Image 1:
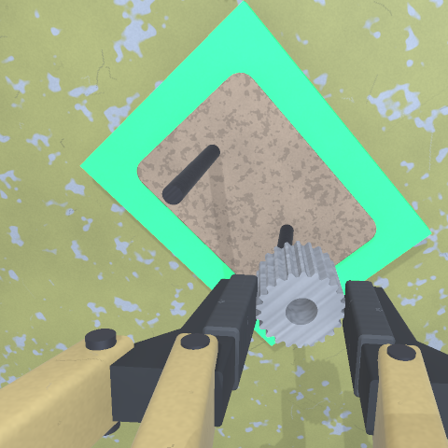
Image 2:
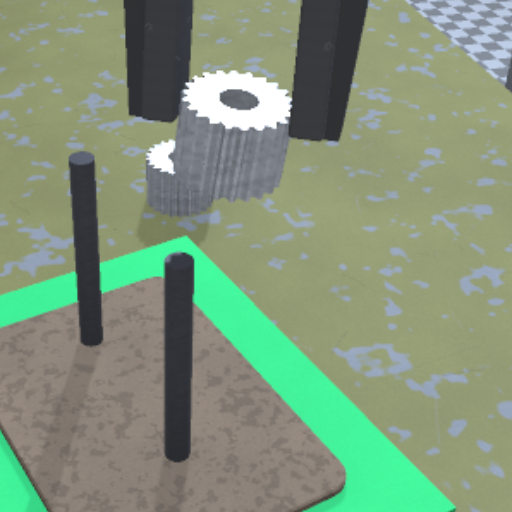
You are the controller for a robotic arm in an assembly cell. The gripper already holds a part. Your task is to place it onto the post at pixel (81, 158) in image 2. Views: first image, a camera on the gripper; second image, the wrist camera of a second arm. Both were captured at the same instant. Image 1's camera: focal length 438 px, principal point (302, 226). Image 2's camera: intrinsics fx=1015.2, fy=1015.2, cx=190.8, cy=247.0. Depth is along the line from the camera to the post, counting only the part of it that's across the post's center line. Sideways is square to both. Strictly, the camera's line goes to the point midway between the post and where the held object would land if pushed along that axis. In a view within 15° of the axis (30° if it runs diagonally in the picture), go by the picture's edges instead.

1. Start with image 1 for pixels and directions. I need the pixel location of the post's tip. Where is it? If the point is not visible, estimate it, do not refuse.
(172, 195)
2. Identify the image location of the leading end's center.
(296, 276)
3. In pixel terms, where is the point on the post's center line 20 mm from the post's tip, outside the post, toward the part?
(147, 221)
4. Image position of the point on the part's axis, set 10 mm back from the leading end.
(299, 297)
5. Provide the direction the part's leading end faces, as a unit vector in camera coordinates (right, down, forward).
[-0.09, -0.41, 0.91]
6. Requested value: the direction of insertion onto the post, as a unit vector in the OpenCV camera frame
[0.02, -0.39, 0.92]
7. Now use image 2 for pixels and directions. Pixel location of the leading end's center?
(226, 169)
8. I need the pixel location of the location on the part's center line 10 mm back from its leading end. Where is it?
(234, 126)
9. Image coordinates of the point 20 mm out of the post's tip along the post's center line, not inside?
(77, 77)
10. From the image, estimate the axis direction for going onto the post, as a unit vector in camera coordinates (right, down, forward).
[-0.01, 0.81, 0.58]
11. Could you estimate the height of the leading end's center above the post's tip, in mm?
12.6
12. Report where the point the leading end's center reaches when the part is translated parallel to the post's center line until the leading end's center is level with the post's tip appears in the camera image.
(224, 222)
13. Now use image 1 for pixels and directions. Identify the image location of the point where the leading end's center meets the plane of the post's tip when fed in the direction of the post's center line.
(297, 256)
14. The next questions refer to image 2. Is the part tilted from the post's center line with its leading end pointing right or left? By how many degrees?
6° left
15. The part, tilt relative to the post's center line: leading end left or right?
left
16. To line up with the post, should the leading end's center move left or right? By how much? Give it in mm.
30.5 mm left
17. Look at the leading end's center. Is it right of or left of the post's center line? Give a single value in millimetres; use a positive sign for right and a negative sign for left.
30.5
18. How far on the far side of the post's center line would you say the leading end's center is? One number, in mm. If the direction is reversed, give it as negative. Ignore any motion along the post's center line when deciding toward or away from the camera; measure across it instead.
-26.1
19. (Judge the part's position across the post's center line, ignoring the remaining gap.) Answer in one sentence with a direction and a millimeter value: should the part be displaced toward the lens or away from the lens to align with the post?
It should be displaced 26.1 mm away from the lens.
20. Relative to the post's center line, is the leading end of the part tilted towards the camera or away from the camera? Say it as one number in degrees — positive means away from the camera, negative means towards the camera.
3
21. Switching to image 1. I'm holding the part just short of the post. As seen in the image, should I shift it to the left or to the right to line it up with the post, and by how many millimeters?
To the left, 40.1 mm
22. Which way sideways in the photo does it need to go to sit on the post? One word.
left
